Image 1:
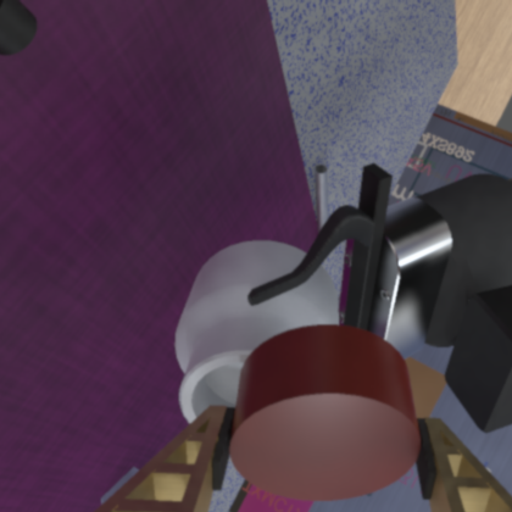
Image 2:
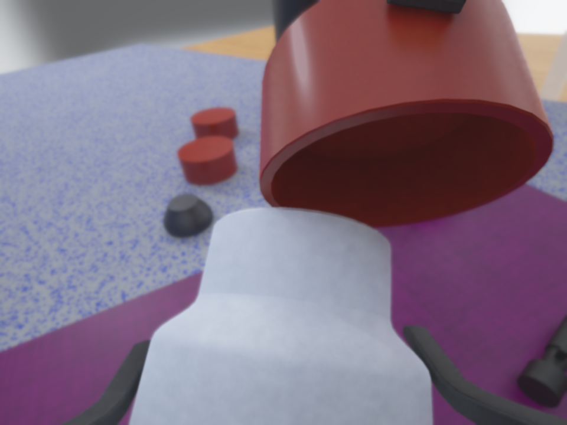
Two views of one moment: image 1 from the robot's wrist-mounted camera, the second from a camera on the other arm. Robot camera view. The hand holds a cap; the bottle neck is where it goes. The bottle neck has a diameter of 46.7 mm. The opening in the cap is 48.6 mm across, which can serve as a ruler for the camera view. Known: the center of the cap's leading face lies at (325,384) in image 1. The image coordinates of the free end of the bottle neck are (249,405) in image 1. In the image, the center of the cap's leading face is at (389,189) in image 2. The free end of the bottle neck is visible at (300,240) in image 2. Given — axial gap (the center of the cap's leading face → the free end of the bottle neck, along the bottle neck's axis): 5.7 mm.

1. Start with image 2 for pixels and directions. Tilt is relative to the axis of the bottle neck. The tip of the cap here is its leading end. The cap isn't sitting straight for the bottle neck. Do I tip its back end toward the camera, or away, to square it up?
Away

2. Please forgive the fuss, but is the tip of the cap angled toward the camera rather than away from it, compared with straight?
No
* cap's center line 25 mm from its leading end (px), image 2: (376,91)

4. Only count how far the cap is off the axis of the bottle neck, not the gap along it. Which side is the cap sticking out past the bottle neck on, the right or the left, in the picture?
right

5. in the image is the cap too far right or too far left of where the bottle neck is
too far right
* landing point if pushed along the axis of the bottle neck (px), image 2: (389,214)
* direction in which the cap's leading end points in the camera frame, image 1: [-0.06, -0.66, 0.75]

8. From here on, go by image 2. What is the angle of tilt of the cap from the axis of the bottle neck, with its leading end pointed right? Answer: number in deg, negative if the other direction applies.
7

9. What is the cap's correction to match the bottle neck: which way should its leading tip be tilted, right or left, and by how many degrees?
Left, 7 degrees
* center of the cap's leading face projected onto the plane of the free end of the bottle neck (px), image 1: (325,371)
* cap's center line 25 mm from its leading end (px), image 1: (326,453)

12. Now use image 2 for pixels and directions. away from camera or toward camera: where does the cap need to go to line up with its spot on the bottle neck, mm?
away from camera, 22 mm

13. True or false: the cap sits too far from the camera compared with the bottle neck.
False
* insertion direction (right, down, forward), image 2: [-0.13, 0.92, -0.37]
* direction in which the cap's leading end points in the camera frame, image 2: [0.00, 0.93, -0.36]
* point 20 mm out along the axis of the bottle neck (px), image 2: (307,176)
